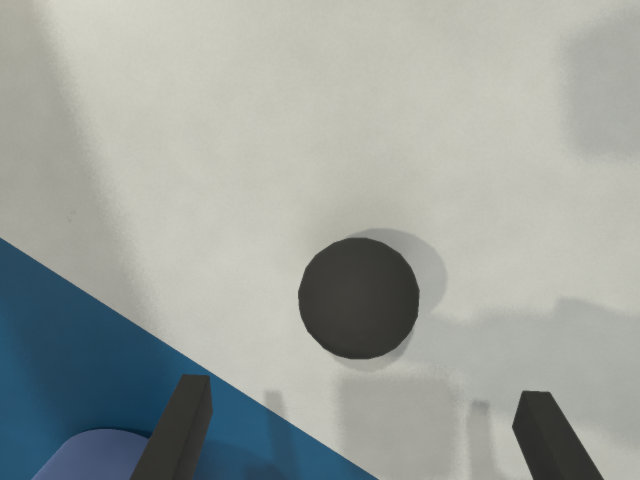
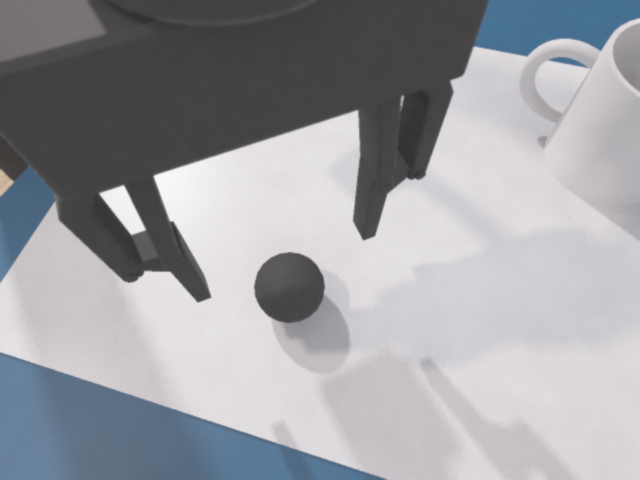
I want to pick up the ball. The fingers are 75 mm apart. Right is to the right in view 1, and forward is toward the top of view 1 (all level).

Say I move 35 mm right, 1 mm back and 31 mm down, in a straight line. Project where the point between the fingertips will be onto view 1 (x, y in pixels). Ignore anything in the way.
(474, 330)

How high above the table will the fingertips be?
31 mm

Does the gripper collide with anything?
Yes

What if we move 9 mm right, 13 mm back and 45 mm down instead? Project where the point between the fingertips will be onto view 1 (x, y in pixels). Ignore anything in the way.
(382, 334)

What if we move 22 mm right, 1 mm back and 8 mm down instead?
(447, 385)

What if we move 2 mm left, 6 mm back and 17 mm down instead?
(353, 375)

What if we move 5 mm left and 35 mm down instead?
(342, 317)

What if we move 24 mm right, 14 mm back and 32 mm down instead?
(431, 362)

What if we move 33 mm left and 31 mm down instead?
(250, 322)

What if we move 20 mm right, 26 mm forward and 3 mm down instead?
(458, 308)

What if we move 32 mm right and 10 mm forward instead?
(502, 374)
